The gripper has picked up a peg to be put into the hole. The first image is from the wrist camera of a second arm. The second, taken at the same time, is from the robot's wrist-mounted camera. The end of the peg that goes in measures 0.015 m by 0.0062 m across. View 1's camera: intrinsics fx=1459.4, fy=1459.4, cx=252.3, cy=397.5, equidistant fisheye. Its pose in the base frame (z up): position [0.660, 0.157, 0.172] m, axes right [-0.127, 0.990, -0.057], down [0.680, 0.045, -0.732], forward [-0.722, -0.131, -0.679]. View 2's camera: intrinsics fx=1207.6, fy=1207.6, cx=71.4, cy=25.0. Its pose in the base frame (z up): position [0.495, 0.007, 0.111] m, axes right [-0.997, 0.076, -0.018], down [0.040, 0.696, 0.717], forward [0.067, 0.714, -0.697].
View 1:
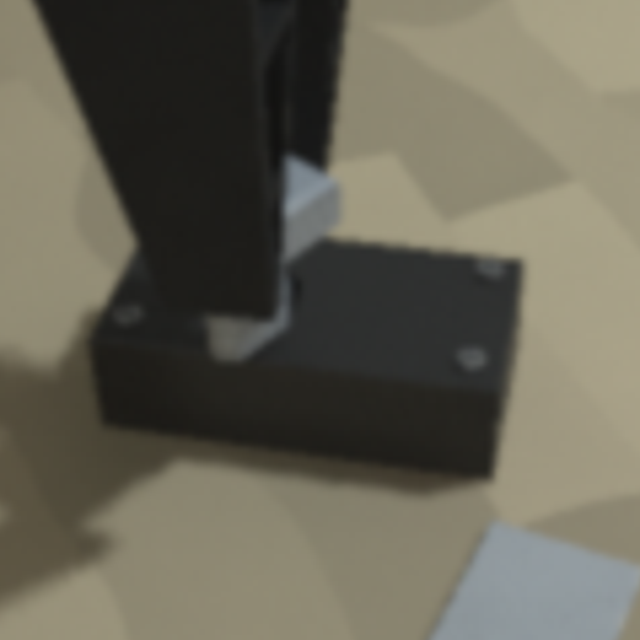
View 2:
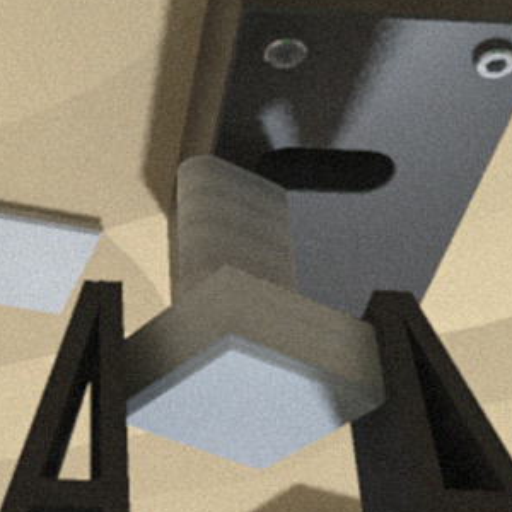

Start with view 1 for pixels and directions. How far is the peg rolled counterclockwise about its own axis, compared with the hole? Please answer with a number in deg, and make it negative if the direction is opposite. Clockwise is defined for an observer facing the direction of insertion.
-30
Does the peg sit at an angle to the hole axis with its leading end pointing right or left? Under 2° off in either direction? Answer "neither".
neither
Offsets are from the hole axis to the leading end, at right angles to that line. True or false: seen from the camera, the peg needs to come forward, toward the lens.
False
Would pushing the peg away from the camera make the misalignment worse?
No
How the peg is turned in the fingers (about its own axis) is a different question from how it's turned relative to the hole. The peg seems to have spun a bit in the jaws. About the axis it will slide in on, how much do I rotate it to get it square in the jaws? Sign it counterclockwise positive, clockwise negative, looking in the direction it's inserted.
30°
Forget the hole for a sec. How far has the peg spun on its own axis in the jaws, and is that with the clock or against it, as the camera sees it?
30 degrees with the clock
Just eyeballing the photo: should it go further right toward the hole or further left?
It should go further right.
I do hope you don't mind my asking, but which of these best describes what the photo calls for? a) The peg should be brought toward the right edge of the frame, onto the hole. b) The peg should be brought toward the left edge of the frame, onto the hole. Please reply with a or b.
a
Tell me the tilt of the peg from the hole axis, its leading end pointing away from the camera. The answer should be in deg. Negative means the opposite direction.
+1
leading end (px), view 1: (250, 333)
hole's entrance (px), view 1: (269, 302)
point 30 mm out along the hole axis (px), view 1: (259, 149)
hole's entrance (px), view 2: (324, 170)
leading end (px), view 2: (232, 184)
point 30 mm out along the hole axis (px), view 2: (360, 399)
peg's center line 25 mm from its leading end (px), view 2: (244, 375)
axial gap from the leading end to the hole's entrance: 3 mm
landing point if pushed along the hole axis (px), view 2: (231, 166)
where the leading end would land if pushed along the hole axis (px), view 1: (251, 346)
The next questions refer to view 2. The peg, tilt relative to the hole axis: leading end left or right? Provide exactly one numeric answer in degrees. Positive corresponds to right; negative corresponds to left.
+1
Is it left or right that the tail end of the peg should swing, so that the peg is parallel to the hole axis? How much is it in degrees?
right, 1°
